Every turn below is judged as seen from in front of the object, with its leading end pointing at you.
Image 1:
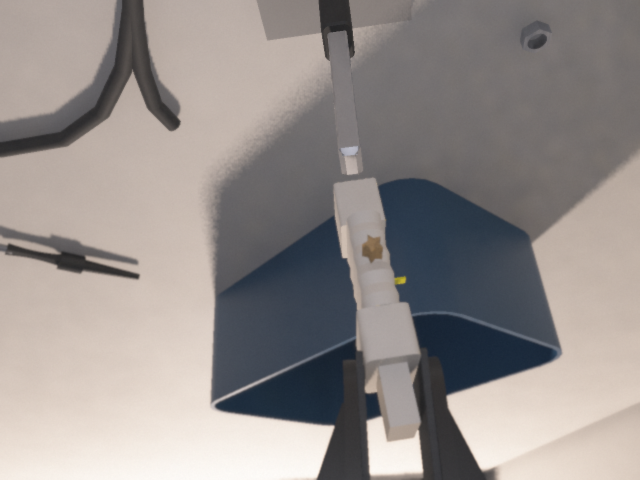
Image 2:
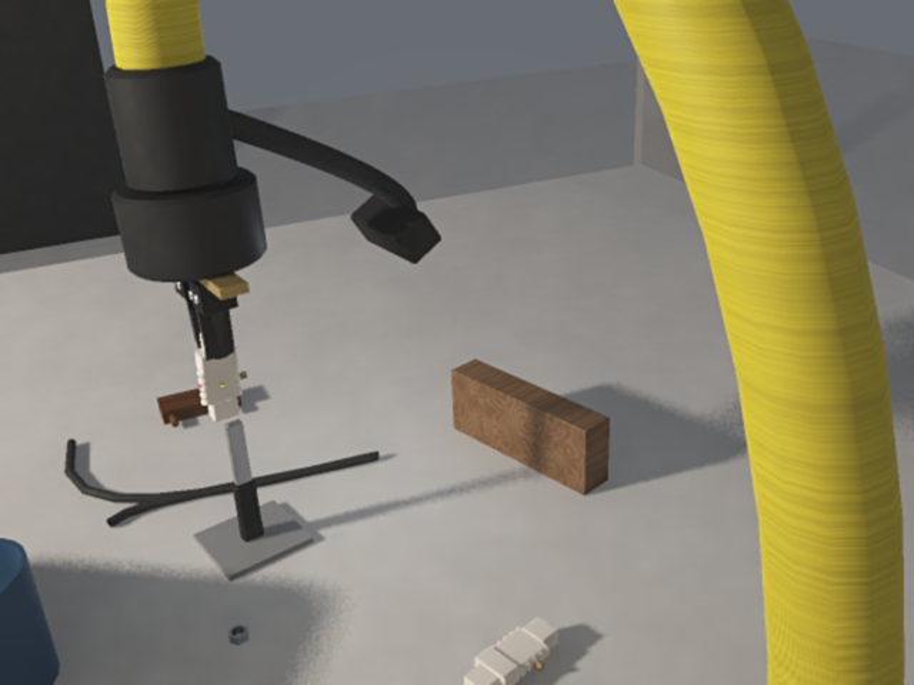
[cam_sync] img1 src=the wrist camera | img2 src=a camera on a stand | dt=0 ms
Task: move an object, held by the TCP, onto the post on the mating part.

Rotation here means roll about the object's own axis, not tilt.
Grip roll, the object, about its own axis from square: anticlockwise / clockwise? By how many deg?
0°
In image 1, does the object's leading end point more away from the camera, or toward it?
Away
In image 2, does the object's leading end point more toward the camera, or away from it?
Away
